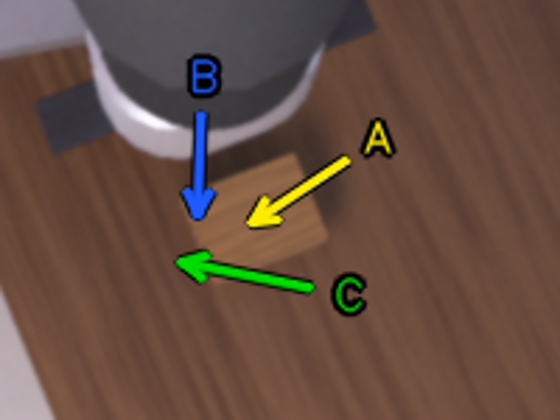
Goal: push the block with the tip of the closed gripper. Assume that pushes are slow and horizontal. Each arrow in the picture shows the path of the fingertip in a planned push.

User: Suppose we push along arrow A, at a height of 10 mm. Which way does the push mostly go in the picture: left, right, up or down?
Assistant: left

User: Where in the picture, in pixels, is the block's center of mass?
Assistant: [254, 219]

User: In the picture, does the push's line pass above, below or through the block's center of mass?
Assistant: Through it

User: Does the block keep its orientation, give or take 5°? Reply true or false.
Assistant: true
